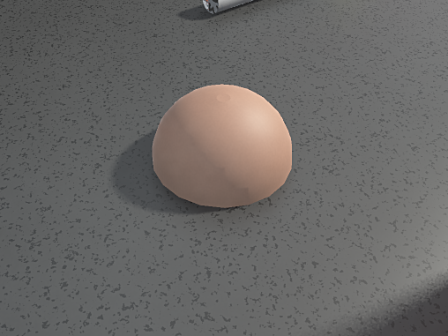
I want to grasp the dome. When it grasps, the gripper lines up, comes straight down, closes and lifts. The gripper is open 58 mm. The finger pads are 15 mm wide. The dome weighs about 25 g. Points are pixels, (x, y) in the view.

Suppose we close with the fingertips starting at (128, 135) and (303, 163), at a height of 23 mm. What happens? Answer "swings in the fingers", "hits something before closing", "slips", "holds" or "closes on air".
closes on air
